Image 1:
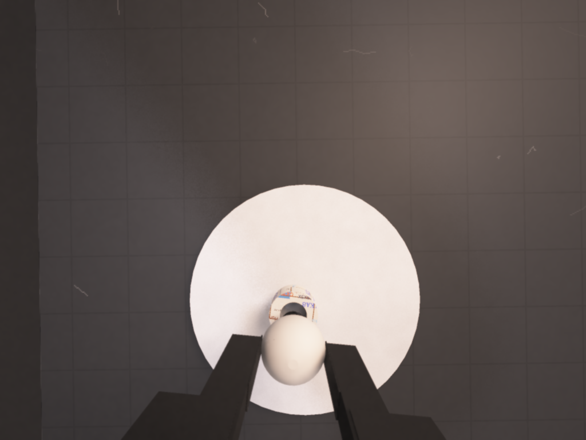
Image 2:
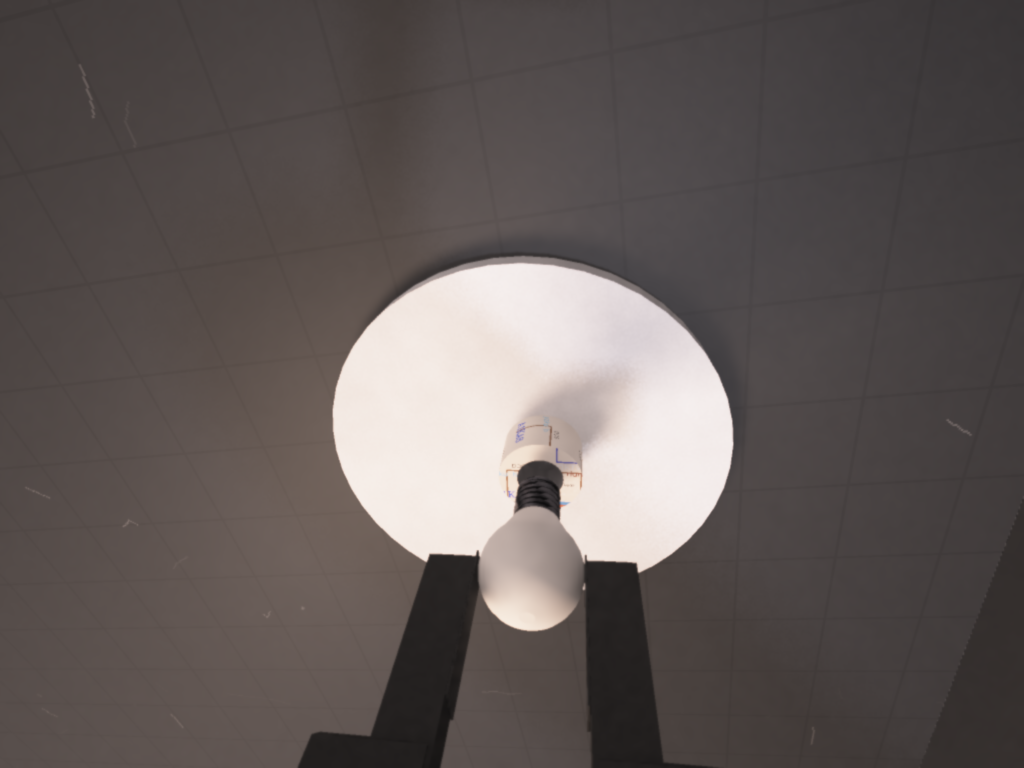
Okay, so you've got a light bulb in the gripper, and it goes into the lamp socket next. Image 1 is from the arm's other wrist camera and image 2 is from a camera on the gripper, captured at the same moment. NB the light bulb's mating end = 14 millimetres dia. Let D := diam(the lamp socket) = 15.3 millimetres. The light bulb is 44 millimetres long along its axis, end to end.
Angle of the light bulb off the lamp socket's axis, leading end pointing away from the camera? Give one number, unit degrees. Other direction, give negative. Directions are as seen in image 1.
0.0

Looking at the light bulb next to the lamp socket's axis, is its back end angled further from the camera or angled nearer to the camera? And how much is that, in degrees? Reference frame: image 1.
0.0 degrees

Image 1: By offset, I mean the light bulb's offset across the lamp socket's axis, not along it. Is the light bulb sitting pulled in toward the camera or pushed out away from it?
Pushed out away from the camera, 1.3 mm.

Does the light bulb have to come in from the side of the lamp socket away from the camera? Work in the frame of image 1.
Yes
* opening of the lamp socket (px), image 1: (293, 315)
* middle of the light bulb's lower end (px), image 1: (293, 323)
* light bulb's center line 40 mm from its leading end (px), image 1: (293, 359)
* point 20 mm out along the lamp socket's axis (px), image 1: (293, 329)
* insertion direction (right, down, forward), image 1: [0.00, 0.00, 1.00]
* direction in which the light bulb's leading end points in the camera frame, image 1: [0.00, 0.00, 1.00]
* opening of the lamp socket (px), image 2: (540, 479)
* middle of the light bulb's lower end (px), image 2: (538, 492)
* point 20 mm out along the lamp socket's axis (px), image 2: (536, 523)
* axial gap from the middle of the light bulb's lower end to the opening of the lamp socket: 8.1 mm
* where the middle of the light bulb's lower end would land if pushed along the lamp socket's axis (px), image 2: (540, 475)
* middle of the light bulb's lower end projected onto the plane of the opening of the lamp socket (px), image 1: (293, 318)
